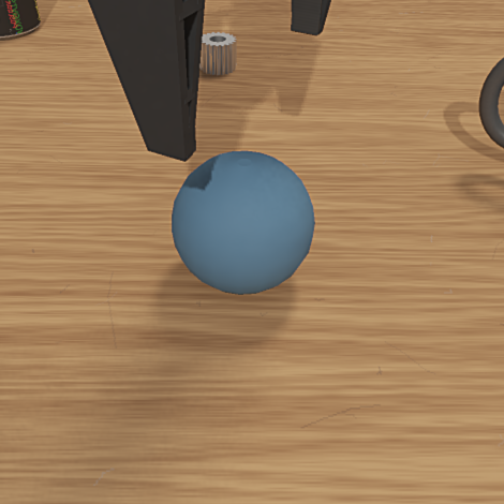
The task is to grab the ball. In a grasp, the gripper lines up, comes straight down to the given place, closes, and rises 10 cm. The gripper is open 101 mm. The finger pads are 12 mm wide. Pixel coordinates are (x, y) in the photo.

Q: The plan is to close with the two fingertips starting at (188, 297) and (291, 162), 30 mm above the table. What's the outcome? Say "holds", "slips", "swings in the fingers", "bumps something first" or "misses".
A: holds
